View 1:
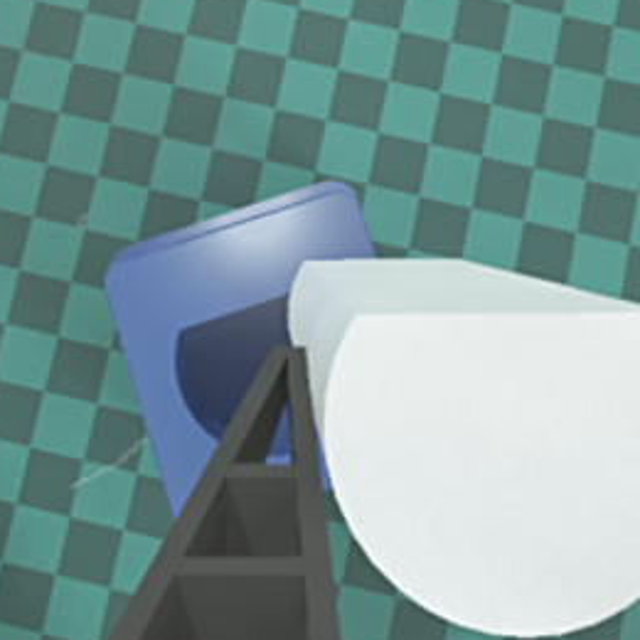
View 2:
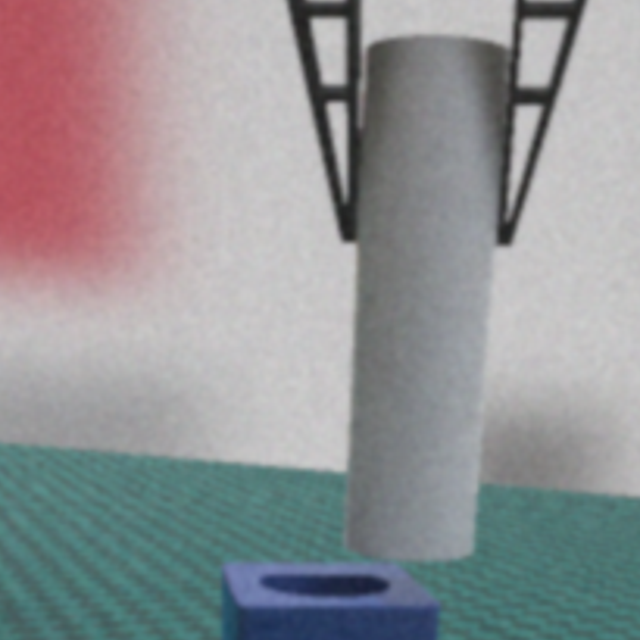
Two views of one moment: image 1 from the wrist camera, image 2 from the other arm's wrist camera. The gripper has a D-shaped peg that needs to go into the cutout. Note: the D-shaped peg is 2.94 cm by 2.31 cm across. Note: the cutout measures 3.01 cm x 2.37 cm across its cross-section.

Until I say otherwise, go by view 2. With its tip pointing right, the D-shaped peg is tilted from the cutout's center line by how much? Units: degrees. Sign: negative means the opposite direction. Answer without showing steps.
0
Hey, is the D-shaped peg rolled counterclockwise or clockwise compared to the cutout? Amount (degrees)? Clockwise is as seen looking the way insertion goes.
18 degrees clockwise
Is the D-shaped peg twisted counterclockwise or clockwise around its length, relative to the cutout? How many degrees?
18 degrees clockwise
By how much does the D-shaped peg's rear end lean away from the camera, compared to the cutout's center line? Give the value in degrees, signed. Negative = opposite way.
0
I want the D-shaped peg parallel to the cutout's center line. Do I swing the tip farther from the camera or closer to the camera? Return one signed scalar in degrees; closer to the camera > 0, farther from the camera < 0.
0
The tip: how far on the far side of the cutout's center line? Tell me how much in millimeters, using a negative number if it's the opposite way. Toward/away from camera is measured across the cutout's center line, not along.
5.6
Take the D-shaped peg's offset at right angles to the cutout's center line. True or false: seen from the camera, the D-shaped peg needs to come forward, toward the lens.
True
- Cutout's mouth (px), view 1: (268, 358)
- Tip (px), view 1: (383, 315)
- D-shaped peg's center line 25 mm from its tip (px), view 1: (401, 330)
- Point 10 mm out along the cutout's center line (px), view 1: (268, 366)
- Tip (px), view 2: (407, 547)
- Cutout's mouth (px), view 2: (324, 582)
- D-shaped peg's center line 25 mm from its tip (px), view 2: (414, 436)
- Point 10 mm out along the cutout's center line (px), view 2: (326, 538)
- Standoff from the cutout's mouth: 7.8 mm
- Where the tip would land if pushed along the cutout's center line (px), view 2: (405, 580)
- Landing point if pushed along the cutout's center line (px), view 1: (378, 311)
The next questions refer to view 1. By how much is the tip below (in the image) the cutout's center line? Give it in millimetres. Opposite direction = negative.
-7.4
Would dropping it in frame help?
Yes
